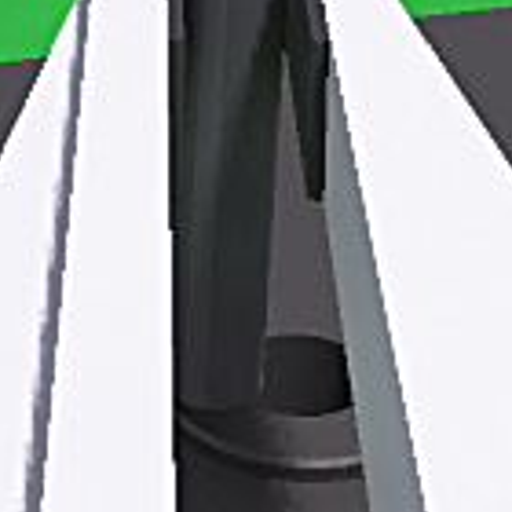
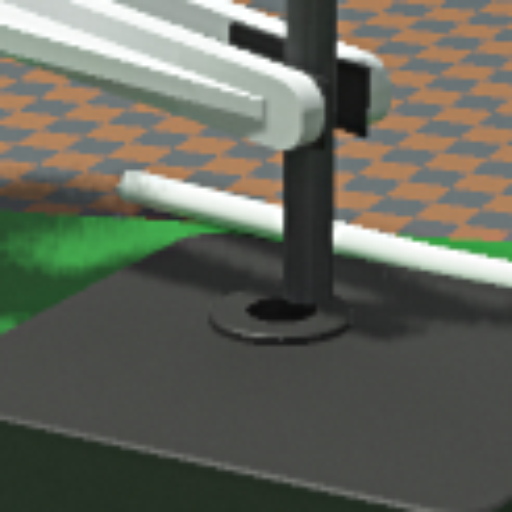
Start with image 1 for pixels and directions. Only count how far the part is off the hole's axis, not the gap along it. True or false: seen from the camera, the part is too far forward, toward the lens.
True
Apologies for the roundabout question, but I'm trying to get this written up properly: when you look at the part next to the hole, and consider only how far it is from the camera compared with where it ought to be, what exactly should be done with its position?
Move it farther from the camera
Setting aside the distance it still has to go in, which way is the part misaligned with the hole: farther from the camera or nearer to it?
Nearer
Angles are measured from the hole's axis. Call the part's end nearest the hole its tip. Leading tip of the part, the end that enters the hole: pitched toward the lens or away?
Toward the lens
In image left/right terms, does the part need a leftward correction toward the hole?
No
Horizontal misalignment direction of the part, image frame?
left
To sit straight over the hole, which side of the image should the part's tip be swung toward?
Right
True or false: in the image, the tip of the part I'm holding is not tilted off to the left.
False
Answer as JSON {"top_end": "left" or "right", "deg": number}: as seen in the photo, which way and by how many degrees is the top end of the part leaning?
{"top_end": "right", "deg": 2}
